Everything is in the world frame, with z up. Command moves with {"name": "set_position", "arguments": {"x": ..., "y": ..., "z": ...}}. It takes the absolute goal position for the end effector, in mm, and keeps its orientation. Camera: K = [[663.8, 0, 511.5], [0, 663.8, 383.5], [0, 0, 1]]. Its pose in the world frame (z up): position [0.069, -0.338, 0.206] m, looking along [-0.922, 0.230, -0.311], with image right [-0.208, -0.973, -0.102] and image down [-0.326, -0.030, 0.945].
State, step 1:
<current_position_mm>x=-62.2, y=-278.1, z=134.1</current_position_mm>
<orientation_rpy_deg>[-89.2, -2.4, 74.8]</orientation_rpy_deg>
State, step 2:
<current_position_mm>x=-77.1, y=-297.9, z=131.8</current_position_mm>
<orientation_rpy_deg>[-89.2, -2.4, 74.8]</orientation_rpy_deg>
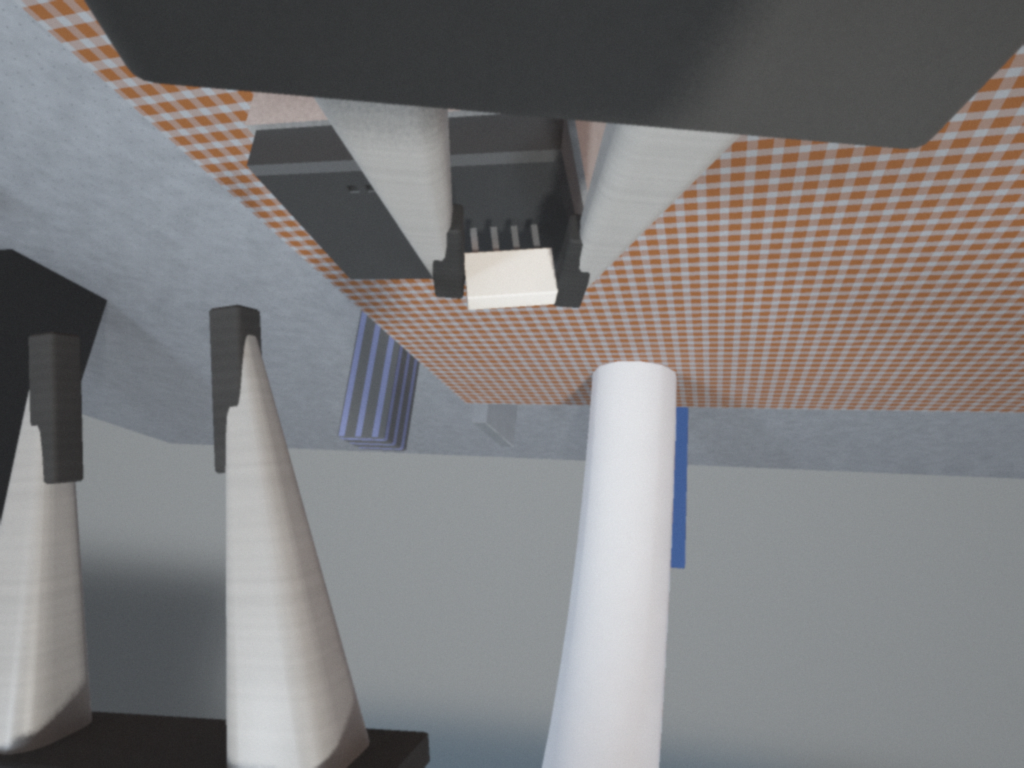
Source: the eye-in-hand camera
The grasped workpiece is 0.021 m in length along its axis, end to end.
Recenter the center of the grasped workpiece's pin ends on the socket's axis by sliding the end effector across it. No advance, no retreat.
{"name": "set_position", "arguments": {"x": -67.1, "y": -267.7, "z": 131.8}}
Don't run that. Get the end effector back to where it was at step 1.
{"name": "set_position", "arguments": {"x": -62.2, "y": -278.1, "z": 134.1}}
